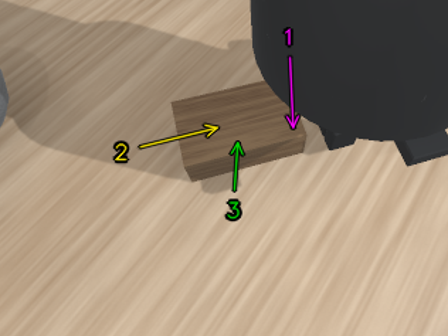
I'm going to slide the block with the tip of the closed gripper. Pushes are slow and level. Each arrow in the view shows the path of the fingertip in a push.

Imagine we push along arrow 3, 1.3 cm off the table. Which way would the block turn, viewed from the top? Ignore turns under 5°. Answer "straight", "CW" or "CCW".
straight
